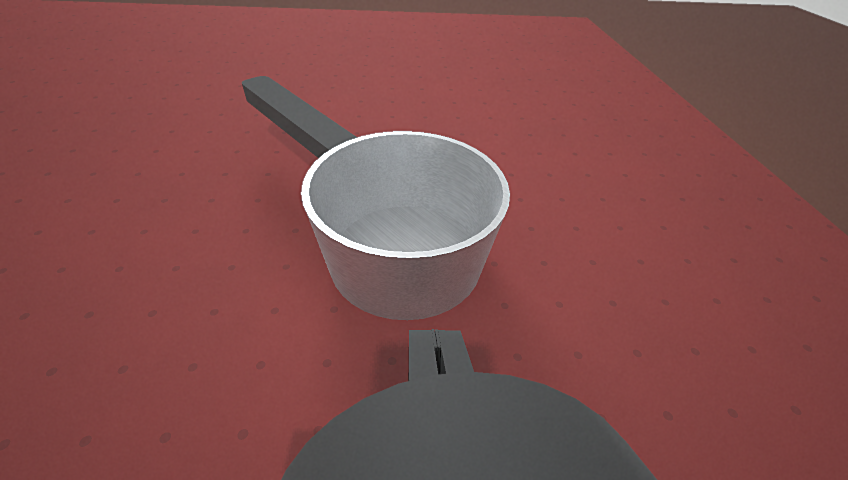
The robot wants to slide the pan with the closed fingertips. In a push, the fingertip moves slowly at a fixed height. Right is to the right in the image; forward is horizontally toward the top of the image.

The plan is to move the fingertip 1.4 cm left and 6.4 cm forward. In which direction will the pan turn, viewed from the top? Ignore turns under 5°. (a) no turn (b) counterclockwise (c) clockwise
a
